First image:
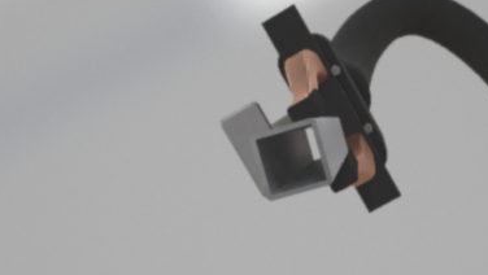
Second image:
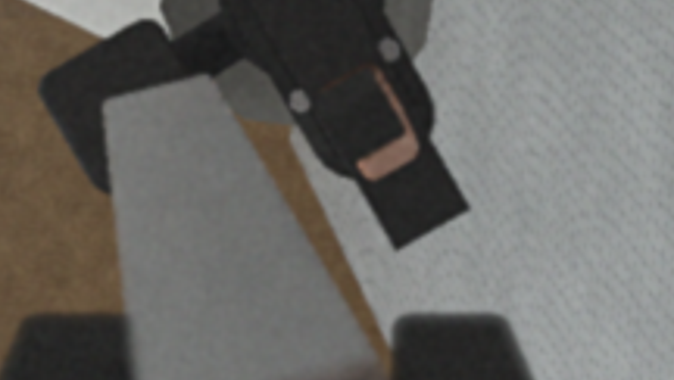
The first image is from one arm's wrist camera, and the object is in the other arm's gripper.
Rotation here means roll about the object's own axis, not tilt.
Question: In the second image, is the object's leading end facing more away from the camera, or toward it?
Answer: away

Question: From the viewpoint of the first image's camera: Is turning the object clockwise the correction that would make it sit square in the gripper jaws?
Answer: no
